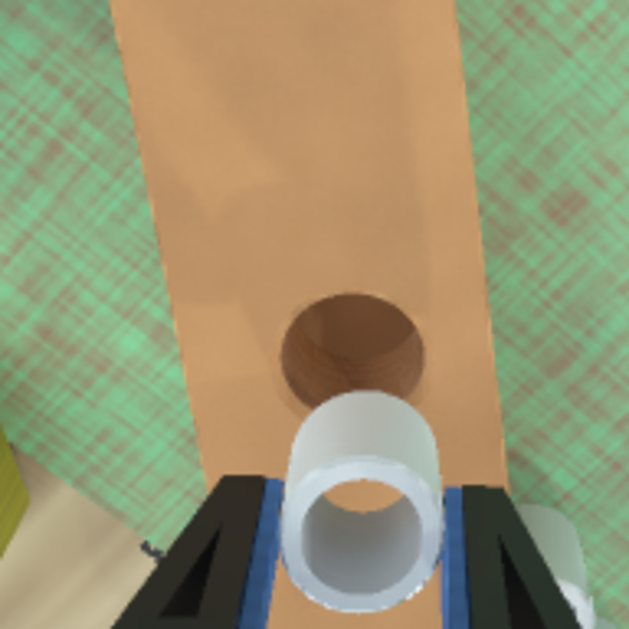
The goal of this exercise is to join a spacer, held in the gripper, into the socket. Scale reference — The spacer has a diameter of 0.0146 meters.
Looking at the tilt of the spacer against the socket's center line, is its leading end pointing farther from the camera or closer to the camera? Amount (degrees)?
Farther, 10°
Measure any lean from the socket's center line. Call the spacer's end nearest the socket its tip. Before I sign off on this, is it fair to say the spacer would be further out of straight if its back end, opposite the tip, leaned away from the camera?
No
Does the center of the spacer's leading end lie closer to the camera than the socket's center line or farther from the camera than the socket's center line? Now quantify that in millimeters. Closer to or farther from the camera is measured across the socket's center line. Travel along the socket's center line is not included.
Farther, 4.2 mm
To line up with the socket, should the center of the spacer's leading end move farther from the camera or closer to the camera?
Closer
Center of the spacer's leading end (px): [364, 461]
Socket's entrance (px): [352, 363]
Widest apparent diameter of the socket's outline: 145 px
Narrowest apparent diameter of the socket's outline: 128 px
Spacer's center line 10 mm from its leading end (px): [362, 510]
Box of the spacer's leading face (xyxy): [290, 391, 437, 530]
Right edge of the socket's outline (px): [424, 368]
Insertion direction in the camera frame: [-0.04, -0.29, 0.96]
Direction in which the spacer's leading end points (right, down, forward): [-0.07, -0.12, 0.99]
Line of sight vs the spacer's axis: 25°
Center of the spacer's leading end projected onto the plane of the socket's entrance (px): [368, 399]
